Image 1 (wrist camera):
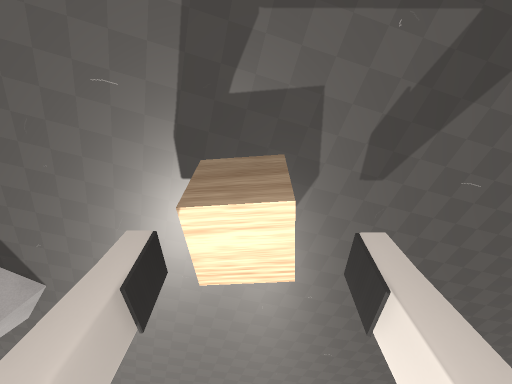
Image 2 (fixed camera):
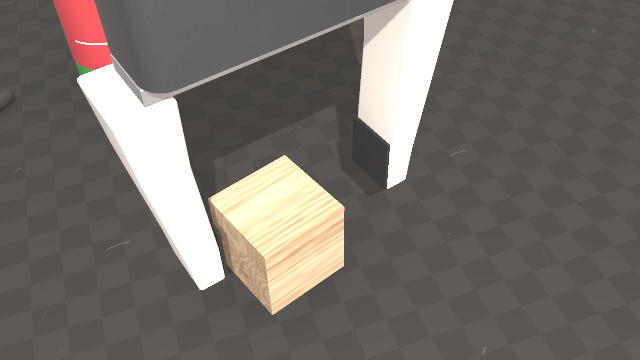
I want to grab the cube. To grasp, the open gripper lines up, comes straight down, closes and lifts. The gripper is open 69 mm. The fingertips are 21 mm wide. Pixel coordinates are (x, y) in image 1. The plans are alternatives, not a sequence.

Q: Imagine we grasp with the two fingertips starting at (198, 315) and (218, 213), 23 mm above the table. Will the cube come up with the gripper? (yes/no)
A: no

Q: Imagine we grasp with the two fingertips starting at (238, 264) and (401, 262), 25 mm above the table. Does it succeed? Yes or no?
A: No

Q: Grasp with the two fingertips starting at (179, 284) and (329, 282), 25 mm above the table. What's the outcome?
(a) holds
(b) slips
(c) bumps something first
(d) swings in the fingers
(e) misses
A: e

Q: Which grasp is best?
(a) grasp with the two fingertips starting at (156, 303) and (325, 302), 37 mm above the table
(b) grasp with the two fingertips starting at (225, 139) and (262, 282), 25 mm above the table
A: (b)
